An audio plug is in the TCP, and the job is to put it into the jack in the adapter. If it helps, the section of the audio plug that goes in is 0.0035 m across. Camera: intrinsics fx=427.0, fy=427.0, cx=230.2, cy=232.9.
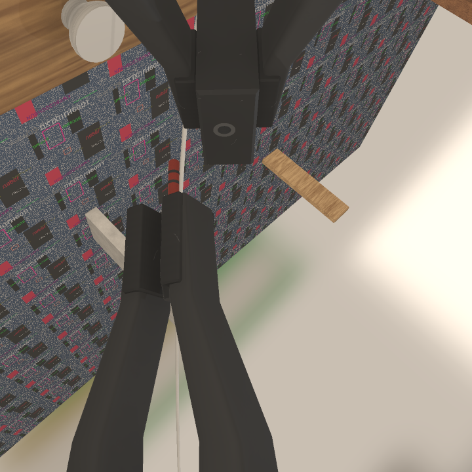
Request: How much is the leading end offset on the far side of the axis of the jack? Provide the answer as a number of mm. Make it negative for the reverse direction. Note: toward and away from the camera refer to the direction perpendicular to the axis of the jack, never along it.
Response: 10
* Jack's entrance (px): [224, 129]
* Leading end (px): [173, 160]
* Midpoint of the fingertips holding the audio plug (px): [171, 210]
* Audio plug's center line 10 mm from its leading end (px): [173, 188]
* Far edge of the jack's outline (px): [223, 134]
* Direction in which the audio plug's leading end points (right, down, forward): [-0.04, -0.93, 0.38]
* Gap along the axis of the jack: 5 mm
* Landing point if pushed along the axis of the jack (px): [174, 147]
